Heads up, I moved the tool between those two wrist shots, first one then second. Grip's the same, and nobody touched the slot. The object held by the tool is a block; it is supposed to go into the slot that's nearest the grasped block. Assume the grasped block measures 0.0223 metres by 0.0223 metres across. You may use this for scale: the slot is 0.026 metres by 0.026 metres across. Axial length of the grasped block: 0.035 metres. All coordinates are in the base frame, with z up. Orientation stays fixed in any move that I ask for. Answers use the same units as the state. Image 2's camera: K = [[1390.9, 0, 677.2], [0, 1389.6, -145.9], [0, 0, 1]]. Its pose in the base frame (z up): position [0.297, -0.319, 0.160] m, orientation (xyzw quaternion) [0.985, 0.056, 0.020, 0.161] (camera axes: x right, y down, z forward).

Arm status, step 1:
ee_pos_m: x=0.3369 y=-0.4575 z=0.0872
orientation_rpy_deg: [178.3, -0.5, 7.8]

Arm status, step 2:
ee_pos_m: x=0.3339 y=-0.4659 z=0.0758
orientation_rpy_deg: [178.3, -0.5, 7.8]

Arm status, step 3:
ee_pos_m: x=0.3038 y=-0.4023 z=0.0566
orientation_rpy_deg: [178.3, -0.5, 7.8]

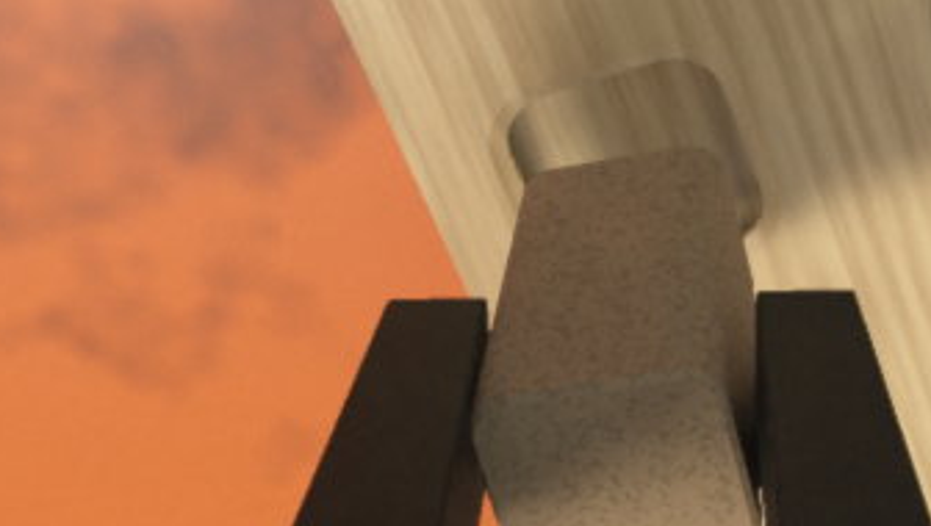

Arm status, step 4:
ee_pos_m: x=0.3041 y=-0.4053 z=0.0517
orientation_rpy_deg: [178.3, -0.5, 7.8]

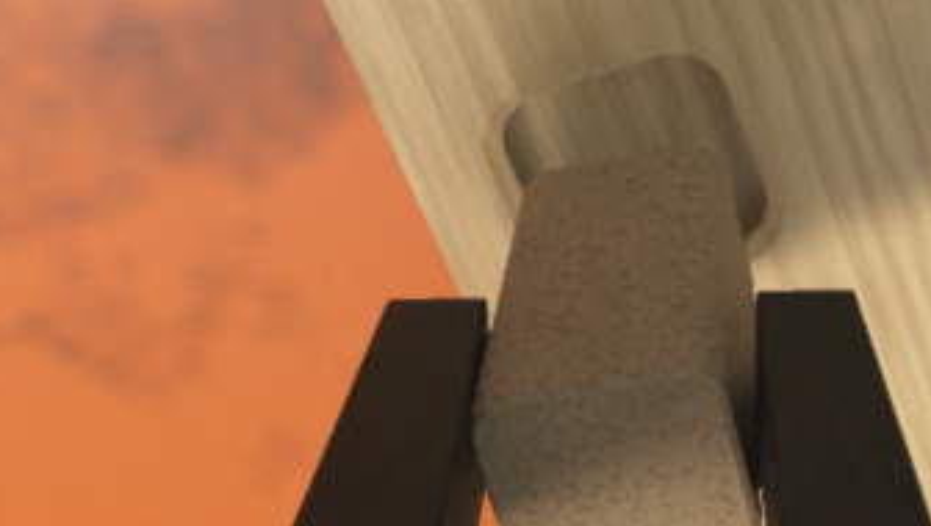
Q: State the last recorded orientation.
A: [178.3, -0.5, 7.8]
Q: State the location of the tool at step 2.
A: x=0.3339 y=-0.4659 z=0.0758
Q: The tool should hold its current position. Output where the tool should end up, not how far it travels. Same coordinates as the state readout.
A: x=0.3041 y=-0.4053 z=0.0517
